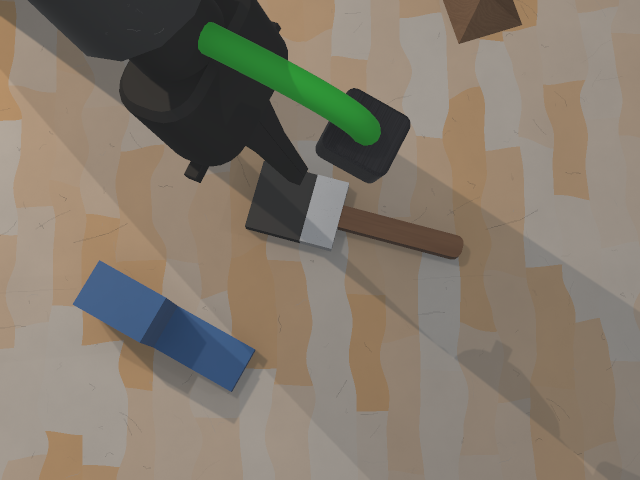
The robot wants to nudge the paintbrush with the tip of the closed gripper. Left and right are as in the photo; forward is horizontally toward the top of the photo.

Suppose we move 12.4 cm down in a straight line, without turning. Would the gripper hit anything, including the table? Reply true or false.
false
